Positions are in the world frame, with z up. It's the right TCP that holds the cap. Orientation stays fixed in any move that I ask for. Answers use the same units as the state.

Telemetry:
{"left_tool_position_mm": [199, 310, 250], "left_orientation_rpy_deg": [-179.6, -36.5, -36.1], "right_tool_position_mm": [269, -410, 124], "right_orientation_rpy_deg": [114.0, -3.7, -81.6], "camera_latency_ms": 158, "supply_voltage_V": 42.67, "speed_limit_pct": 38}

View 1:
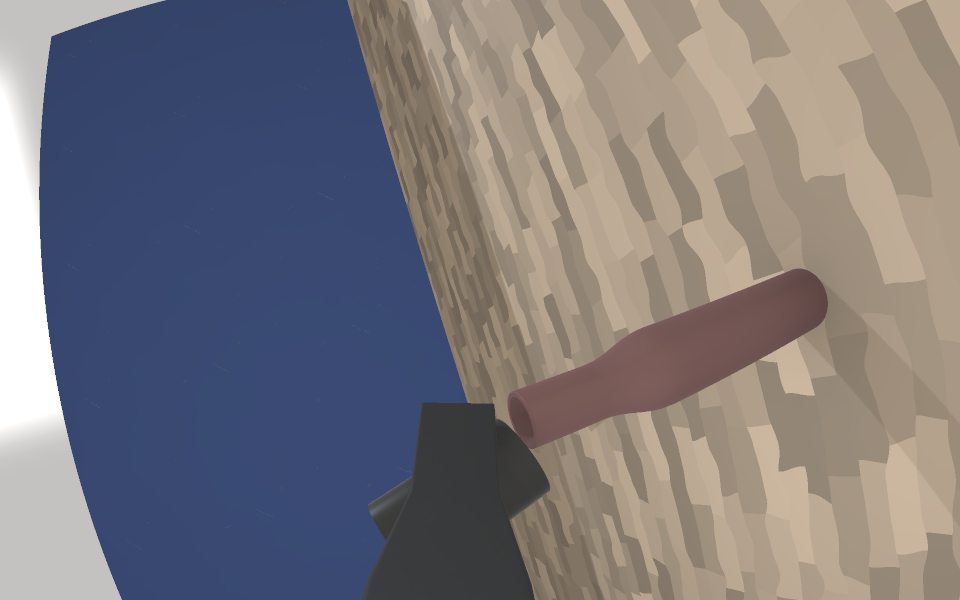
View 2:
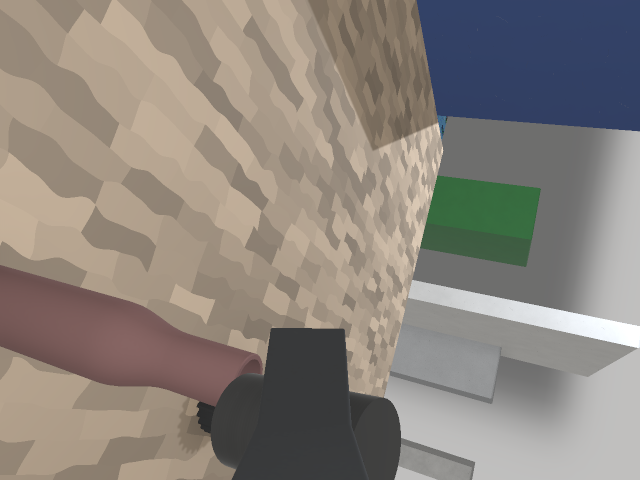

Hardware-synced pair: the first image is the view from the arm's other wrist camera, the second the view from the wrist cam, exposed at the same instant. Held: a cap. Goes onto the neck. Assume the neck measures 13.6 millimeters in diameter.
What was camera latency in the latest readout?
158 ms
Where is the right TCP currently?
[269, -410, 124]
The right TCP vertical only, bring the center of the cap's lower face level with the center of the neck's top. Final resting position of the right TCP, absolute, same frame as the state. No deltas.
[269, -410, 120]
